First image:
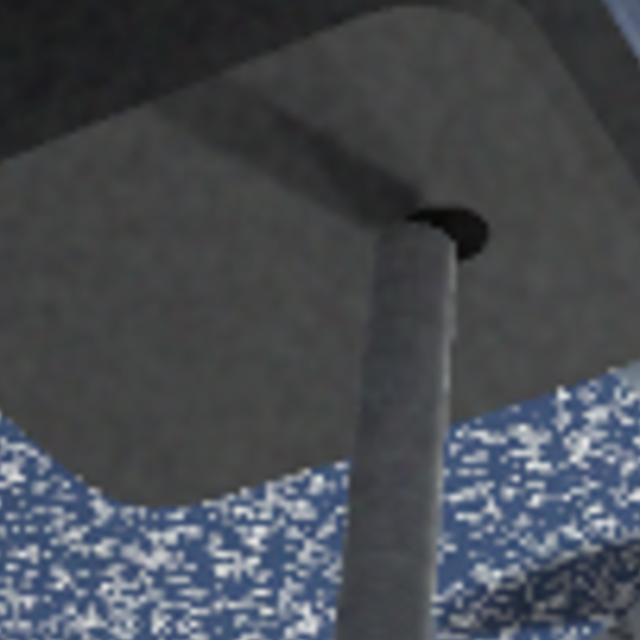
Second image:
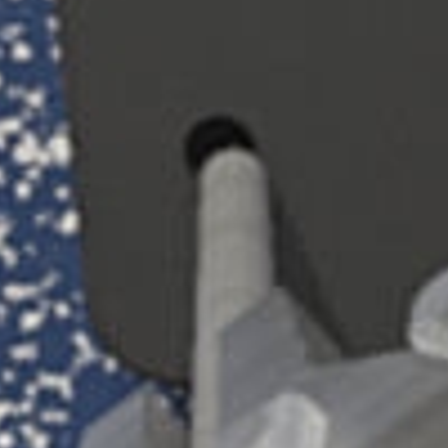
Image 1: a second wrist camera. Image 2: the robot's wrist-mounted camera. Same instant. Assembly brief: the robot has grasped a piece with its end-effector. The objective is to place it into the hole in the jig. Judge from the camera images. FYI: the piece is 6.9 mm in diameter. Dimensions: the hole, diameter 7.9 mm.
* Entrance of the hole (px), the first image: [443, 235]
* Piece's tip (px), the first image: [415, 253]
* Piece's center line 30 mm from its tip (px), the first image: [390, 544]
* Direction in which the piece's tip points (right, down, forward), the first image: [0.02, -0.61, 0.79]
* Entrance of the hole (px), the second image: [219, 151]
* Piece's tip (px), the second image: [234, 181]
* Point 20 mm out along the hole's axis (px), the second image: [206, 197]
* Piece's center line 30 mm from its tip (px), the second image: [236, 297]
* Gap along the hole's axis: 3.2 mm
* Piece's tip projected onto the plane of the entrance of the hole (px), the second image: [235, 174]
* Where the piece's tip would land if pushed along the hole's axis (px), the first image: [413, 223]
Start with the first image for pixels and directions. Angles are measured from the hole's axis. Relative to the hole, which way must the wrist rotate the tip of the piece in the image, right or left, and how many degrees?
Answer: Left, 5.6 degrees
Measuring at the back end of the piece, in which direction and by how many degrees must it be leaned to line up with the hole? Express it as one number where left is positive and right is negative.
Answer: -5.6°
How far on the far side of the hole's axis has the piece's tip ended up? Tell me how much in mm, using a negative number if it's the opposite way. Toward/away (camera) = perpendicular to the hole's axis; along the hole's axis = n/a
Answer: -1.7
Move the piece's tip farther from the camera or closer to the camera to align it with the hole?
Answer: Farther
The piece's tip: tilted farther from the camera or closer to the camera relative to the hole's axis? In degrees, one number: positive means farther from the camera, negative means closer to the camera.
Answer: 4.9
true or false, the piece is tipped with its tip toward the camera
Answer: false
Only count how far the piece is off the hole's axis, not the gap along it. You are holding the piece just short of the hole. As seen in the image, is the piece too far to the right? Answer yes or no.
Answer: No
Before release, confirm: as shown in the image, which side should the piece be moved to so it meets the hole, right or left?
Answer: Right
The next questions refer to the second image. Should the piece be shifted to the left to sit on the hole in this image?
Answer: Yes
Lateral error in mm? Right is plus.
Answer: 1.7 mm
